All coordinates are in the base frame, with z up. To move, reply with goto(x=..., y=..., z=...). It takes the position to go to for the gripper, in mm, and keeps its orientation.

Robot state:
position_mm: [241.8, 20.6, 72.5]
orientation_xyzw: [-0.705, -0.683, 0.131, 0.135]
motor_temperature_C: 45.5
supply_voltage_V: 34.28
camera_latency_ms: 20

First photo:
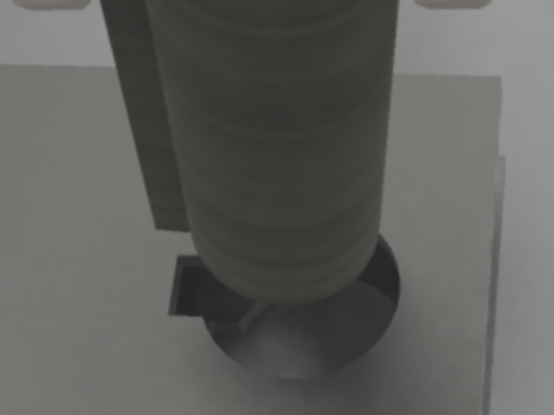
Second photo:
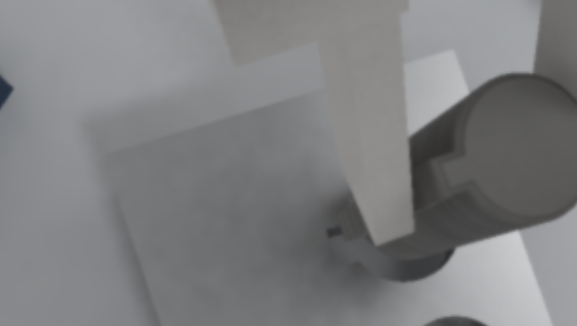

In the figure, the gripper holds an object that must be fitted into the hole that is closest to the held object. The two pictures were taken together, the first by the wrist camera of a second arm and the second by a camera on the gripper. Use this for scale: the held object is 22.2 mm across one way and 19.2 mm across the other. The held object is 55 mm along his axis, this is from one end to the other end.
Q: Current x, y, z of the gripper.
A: [241.8, 20.6, 72.5]
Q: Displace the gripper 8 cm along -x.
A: goto(x=161.8, y=20.6, z=72.5)
